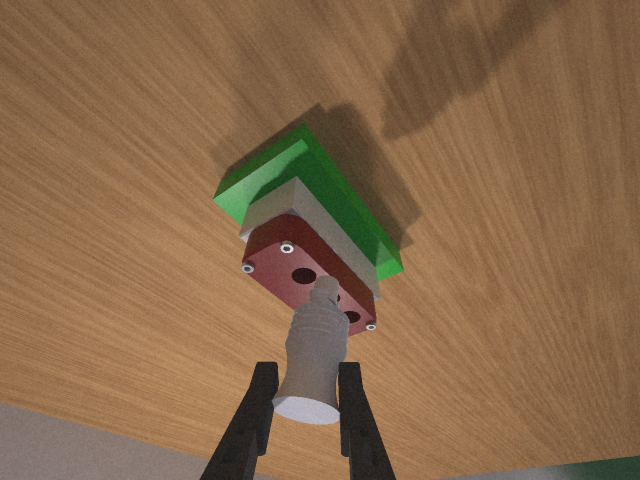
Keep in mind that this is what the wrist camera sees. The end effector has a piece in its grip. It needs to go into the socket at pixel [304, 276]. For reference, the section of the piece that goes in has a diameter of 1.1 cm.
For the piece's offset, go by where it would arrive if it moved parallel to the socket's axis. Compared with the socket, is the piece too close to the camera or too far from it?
Too close

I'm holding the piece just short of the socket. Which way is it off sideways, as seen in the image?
Right.

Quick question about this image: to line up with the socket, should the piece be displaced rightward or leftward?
It should be displaced leftward.

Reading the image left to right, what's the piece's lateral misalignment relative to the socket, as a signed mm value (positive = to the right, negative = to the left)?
+11 mm

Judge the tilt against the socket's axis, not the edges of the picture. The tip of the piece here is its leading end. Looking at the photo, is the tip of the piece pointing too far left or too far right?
It's pointing too far right.
